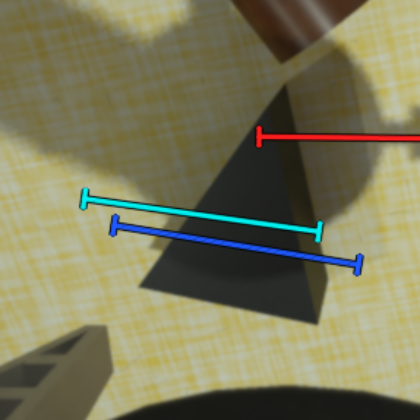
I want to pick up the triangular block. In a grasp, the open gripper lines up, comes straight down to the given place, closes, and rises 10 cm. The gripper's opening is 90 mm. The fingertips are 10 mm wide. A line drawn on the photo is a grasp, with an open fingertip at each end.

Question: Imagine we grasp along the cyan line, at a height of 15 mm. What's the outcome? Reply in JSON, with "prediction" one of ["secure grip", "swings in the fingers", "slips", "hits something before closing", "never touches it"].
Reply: {"prediction": "secure grip"}
